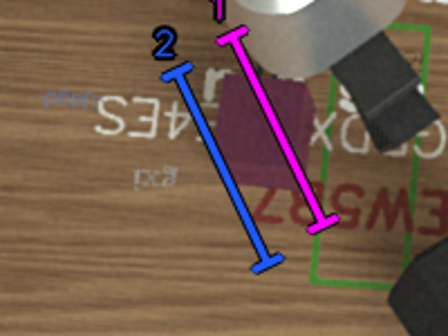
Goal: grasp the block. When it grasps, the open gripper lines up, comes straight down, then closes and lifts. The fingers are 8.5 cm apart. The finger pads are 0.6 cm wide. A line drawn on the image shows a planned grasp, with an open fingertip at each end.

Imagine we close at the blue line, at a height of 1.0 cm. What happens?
It slips out as the fingers close.
